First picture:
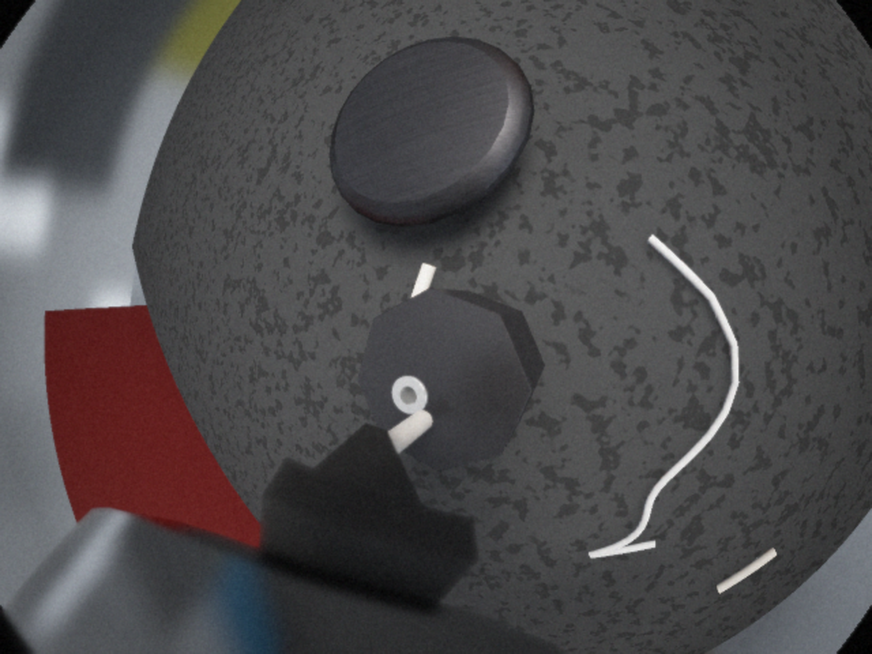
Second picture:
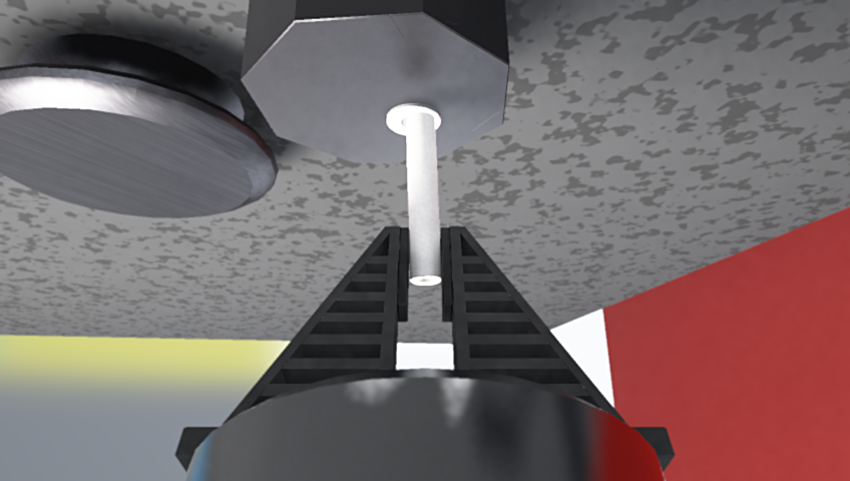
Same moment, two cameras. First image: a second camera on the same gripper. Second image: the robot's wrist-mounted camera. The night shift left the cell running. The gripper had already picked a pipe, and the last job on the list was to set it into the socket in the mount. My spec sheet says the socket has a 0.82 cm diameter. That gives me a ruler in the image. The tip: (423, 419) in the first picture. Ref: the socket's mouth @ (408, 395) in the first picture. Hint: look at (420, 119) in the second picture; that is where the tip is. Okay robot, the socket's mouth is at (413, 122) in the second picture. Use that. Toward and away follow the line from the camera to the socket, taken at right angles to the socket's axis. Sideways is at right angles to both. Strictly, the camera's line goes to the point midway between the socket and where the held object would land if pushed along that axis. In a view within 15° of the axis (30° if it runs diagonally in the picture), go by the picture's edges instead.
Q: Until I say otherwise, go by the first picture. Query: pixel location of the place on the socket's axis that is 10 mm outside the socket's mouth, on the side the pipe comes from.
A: (395, 402)

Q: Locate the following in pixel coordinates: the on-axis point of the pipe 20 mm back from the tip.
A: (397, 439)

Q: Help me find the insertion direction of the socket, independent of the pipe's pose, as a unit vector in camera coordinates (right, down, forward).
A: [0.42, -0.07, 0.90]

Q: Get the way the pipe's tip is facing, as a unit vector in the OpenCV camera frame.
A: [0.41, -0.09, 0.91]

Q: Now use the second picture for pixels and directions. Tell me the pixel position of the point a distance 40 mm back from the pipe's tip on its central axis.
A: (425, 253)

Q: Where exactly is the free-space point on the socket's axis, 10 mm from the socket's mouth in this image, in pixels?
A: (414, 151)

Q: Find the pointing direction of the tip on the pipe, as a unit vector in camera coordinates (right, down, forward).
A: [-0.03, -0.94, 0.35]

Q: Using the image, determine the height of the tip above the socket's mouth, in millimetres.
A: 6.4 mm

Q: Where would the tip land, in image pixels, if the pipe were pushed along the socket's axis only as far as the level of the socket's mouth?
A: (420, 100)

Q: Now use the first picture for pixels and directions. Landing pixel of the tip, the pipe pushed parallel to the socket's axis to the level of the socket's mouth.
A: (430, 414)

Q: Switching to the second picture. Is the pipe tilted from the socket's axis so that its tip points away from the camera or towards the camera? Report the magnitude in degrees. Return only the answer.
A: Away, 1°

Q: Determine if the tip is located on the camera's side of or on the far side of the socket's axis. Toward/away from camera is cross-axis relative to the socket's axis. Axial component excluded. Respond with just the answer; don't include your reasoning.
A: Camera's side

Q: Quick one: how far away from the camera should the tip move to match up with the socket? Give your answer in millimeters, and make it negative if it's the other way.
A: 12.2

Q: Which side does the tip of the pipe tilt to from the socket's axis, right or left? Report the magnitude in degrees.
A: Left, 1°

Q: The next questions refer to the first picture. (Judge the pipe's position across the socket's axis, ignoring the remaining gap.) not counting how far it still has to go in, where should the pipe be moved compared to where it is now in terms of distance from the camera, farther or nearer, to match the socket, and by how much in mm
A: farther, 4.3 mm
